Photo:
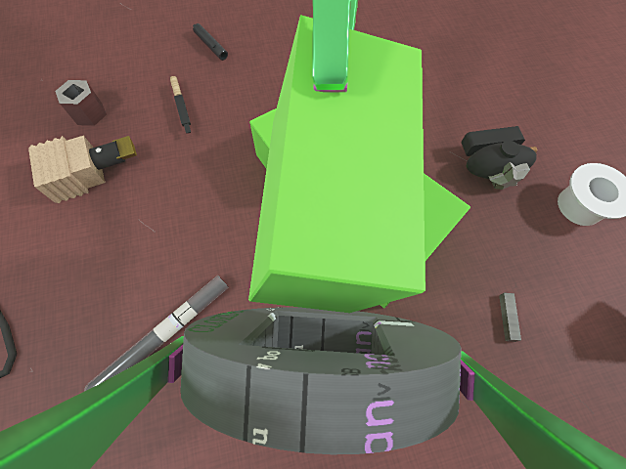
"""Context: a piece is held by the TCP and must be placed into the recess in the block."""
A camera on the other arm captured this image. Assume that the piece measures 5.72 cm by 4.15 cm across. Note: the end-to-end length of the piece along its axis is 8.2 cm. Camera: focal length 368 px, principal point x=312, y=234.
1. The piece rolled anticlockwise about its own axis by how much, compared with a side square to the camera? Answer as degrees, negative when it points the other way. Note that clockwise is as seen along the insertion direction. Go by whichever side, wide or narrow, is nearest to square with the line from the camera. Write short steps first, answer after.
Across its leading end, its midline runs from x=258, y=290 to x=378, y=305
Square to the camera, that would run from x=258, y=293 to x=382, y=303
So it's rolled about 15° anticlockwise
So: +15
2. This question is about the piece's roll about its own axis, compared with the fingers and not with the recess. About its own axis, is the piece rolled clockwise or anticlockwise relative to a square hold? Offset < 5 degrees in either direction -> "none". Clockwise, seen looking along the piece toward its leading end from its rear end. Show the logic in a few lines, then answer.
Across its leading end, its midline runs from x=258, y=290 to x=378, y=305
Square in the fingers, that would run from x=259, y=293 to x=383, y=302
So it's rolled about 18° anticlockwise
So: anticlockwise
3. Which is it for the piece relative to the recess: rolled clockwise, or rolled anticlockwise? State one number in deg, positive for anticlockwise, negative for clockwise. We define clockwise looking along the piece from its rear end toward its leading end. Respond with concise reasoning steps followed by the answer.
Across its leading end, its midline runs from x=258, y=290 to x=378, y=305
Matched to the recess, that would run from x=259, y=293 to x=383, y=302
So it's rolled about 18° anticlockwise
So: +18
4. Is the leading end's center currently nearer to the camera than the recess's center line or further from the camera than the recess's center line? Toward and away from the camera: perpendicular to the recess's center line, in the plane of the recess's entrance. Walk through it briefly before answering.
Leading end at x=320, y=298, recess at x=321, y=327
Gap along the axis ≈ 16.5 mm
Pushed straight in, it lands at x=317, y=349
Its miss has a component of 21.7 px nearer to the camera
Scale that way ≈ 0.67 px/mm
Offset = 21.7 / 0.67 = 32.4 mm
So: nearer
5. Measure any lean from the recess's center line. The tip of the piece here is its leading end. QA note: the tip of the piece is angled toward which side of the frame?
Left
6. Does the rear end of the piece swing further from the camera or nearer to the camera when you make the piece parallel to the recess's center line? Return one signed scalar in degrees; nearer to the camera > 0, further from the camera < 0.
+17
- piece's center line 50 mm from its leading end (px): x=330, y=161
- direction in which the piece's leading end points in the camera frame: [-0.08, 0.94, -0.32]
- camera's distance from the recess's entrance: 15.5 cm
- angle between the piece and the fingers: 17 degrees
